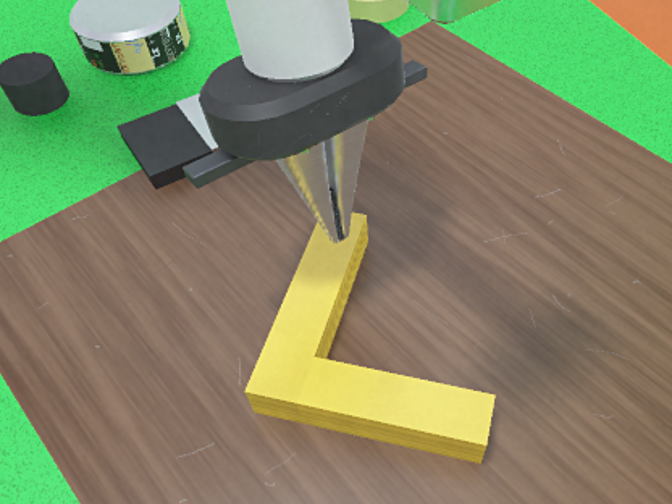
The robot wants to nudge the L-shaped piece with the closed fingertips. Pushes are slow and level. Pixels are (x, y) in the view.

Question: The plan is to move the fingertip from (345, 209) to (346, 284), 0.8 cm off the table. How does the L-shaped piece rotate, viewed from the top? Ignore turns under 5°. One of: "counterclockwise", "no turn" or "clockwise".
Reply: no turn
